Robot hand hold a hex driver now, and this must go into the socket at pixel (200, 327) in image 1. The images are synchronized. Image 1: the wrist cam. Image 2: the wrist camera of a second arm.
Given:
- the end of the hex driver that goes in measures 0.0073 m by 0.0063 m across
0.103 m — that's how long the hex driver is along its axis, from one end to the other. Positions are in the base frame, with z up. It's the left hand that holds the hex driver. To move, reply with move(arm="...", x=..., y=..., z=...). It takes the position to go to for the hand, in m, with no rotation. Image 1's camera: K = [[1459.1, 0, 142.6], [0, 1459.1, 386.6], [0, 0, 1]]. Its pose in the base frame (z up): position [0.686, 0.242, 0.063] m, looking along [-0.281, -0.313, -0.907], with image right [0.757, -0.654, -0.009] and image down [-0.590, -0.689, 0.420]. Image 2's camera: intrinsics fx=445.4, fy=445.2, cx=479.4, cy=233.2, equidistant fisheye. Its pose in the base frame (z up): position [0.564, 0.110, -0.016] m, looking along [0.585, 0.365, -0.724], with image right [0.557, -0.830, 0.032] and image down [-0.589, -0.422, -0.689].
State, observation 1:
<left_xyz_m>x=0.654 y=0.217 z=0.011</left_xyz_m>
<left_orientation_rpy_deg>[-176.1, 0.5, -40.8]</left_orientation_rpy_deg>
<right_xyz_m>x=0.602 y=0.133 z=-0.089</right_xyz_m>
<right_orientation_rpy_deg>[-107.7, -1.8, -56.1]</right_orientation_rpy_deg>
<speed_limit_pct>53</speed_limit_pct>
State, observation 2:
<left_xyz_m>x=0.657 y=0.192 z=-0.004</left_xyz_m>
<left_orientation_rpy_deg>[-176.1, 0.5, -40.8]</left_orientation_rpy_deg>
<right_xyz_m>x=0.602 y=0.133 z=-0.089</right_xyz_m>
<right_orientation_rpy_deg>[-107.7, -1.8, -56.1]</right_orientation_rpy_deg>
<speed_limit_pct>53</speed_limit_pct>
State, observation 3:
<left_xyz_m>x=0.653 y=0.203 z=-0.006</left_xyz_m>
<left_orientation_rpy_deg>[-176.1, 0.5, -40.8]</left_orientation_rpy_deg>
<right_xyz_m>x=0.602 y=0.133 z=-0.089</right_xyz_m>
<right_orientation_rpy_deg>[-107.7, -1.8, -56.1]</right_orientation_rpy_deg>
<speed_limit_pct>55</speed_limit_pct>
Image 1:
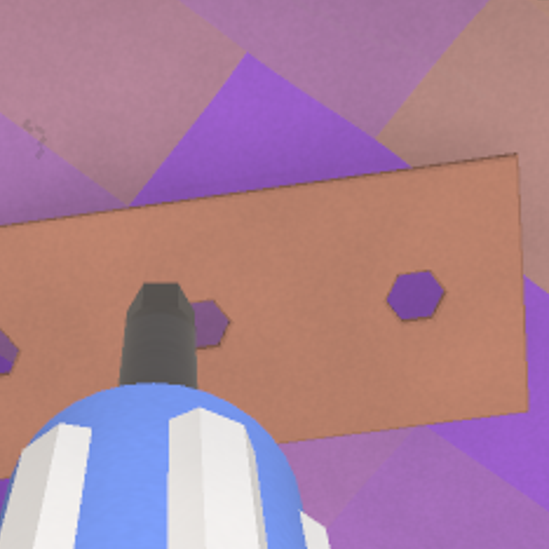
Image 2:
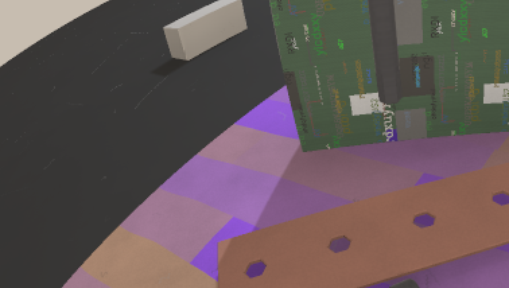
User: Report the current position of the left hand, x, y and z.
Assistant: x=0.653 y=0.203 z=-0.006
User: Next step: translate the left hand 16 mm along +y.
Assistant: move(arm="left", x=0.653, y=0.219, z=-0.006)
